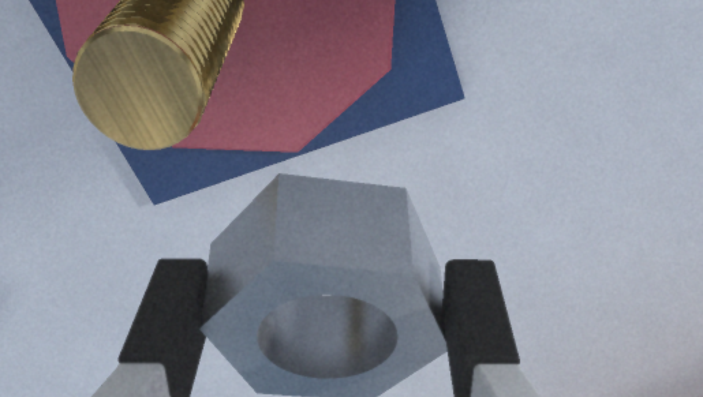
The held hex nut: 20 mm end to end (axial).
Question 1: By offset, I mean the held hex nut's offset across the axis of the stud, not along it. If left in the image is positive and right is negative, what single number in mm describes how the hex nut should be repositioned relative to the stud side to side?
+41 mm
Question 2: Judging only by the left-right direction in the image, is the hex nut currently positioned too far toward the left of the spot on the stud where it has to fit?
No
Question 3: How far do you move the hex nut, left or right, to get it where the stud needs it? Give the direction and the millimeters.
41 mm left
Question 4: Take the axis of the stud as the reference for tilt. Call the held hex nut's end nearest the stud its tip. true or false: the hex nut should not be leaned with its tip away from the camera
false
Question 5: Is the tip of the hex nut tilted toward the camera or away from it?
toward
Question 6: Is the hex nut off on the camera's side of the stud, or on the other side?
the other side
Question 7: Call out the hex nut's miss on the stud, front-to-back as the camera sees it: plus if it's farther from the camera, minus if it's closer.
+16 mm
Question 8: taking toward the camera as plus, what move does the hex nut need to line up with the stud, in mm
+16 mm
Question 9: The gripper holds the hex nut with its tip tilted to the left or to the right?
The tip is tilted to the left.
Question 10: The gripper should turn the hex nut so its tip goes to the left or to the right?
So the tip goes to the right.
